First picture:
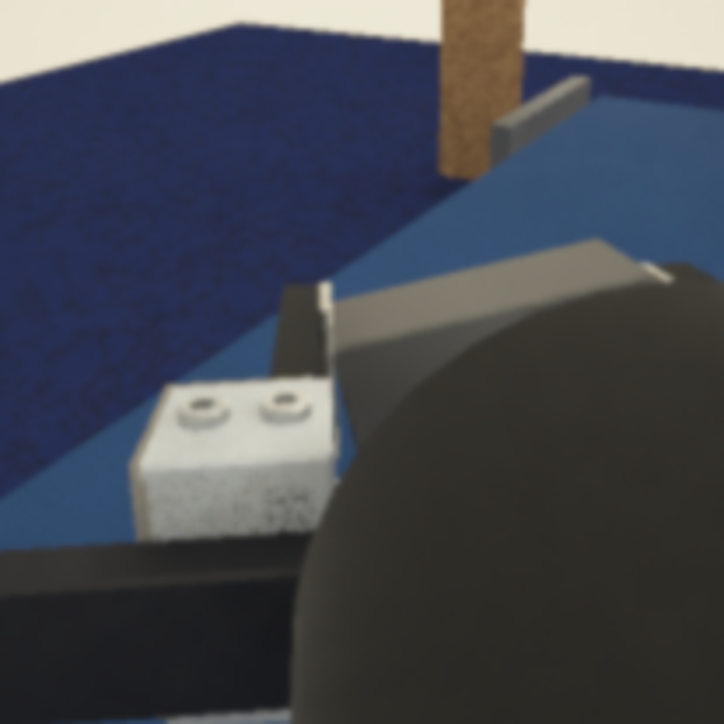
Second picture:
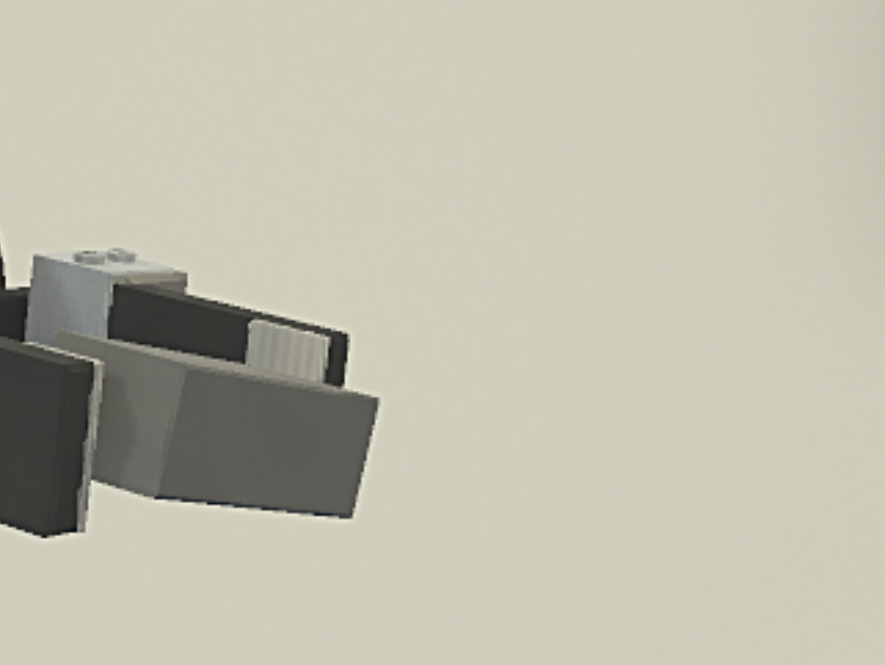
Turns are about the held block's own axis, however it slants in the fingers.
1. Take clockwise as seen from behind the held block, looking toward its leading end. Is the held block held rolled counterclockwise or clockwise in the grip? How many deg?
10° counterclockwise
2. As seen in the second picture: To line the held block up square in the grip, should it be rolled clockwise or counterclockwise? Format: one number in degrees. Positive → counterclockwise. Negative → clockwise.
10
